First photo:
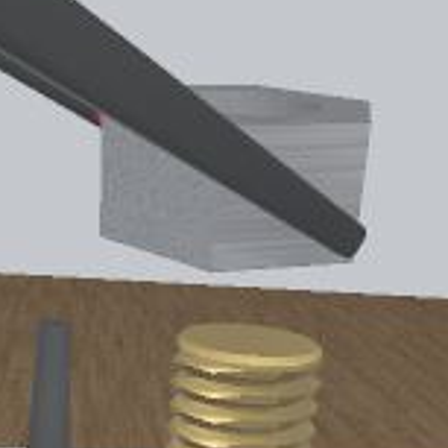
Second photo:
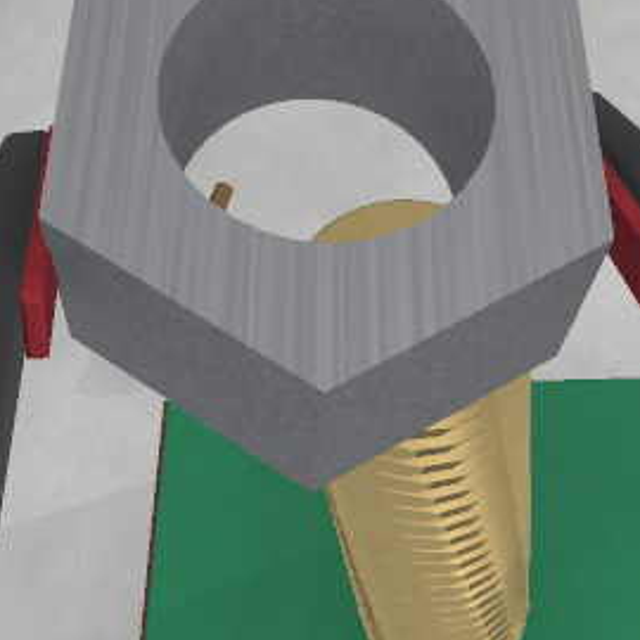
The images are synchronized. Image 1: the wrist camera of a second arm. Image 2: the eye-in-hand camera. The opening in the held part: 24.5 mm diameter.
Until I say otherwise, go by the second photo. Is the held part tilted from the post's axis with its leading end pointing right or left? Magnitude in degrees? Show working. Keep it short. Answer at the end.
Leading end at (314, 220)
20 mm back along its center line: (325, 91)
If it were straight, that would be at (282, 72)
The difference has a component of 39.6 px right
At about 13.67 px/mm, that's 39.6 / 13.67 = 2.9 mm
Its tail end leans asin(2.9 / 20) = 8° that way, so its leading end points left
=> Left, 8°

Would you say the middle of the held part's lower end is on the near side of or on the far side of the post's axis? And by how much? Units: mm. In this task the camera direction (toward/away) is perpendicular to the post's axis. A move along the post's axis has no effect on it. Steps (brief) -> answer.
The second photo: leading end at (314, 220), post at (402, 299)
The first photo: leading end at (233, 229), post at (249, 339)
Let g be the gap along the axis, d the offset away from the second photo's camera, and s the offset to the right in the second photo
s ≈ -6.6 mm
In the second photo it looks 7.2 mm out along the axis: 0.49 g + 0.87 d + 0.05 s = 7.2
In the first photo it looks 17.3 mm out along the axis: 0.97 g + 0.12 d - 0.19 s = 17.3
Solving: g = 16.6 mm, d = -0.7 mm
=> Near side, 0.7 mm

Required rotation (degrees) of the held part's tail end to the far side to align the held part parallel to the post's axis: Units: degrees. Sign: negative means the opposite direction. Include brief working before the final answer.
Leading end at (314, 220)
20 mm back along its center line: (325, 91)
If it were straight, that would be at (282, 72)
The difference has a component of 23.1 px to the near side
At about 10.63 px/mm, that's 23.1 / 10.63 = 2.2 mm
Its tail end leans asin(2.2 / 20) = 6° that way, so its leading end points to the far side
=> 6

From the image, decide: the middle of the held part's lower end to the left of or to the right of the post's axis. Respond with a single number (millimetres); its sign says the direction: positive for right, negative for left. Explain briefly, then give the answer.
Leading end at (314, 220), post at (402, 299)
Gap along the axis ≈ 16.6 mm
Pushed straight on, it lands at (335, 317)
Its miss has a component of 69.7 px left
Scale that way ≈ 10.62 px/mm
Offset = 69.7 / 10.62 = 6.6 mm
=> -6.6
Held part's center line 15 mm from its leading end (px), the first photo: (239, 137)
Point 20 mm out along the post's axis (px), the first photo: (261, 213)
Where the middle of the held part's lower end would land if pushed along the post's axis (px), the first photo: (224, 329)
